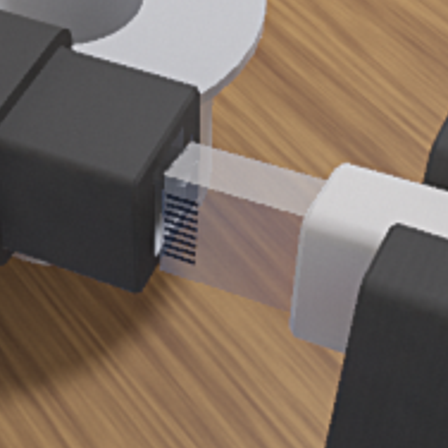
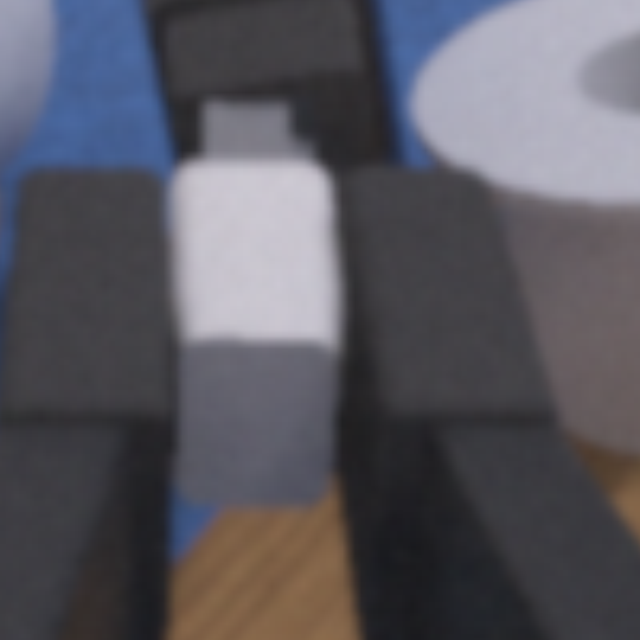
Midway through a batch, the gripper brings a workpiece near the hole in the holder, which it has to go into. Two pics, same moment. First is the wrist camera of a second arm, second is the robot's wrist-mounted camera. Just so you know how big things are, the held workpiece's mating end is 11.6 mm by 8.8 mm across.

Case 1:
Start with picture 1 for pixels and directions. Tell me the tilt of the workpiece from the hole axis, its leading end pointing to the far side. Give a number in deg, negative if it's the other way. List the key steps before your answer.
Leading end at (173, 205)
20 mm back along its center line: (364, 264)
If it were straight, that would be at (364, 267)
The difference has a component of 1.1 px to the near side
At about 1.6 px/mm, that's 1.1 / 1.6 = 0.7 mm
Its rear end leans asin(0.7 / 20) = 2° that way, so its leading end points to the far side
Final answer: +2
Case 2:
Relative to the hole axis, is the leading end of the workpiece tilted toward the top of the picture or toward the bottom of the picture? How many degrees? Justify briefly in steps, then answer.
Leading end at (173, 205)
20 mm back along its center line: (364, 264)
If it were straight, that would be at (364, 267)
The difference has a component of 3.0 px toward the top of the picture
At about 10.5 px/mm, that's 3.0 / 10.5 = 0.3 mm
Its rear end leans asin(0.3 / 20) = 1° that way, so its leading end points toward the bottom of the picture
Final answer: 1° down
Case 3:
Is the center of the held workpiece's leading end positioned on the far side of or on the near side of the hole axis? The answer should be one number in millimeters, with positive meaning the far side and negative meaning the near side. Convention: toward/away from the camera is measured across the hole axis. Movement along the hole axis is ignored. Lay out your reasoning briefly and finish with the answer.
Picture 1: leading end at (173, 205), hole at (169, 191)
Picture 2: leading end at (244, 168), hole at (280, 168)
Let g be the gap along the axis, d the offset away from picture 1's camera, and s the offset downward in picture 1
s ≈ 1.2 mm
In picture 1 it looks 0.8 mm out along the axis: 0.96 g + 0.29 d = 0.8
In picture 2 it looks -3.0 mm across the axis (right is positive): 0.7 d - 0.72 s = -3.0
Solving: g = 1.8 mm, d = -3.1 mm
Final answer: -3.1
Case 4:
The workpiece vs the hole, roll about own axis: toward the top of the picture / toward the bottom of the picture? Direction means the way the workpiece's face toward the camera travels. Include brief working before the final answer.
Across its leading end, its midline runs from (171, 251) to (176, 157)
Matched to the hole, that would run from (176, 244) to (171, 164)
So it's rolled about 12° toward the top of the picture
Final answer: Up
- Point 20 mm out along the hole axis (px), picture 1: (355, 251)
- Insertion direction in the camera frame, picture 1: [-0.90, -0.28, 0.34]
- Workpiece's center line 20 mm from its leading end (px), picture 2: (249, 281)
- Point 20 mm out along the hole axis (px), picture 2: (294, 288)
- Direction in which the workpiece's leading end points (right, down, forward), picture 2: [0.03, -0.48, 0.87]
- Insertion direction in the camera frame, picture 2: [0.01, -0.51, 0.86]
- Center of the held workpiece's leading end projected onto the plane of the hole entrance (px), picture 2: (243, 158)
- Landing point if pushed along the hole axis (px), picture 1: (157, 200)
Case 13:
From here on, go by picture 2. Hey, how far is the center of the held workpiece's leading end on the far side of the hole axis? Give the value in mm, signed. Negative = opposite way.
-1.2
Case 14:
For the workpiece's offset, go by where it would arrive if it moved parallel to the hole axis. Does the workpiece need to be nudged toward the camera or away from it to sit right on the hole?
Away from it
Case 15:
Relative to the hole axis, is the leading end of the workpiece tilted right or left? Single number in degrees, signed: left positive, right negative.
-1
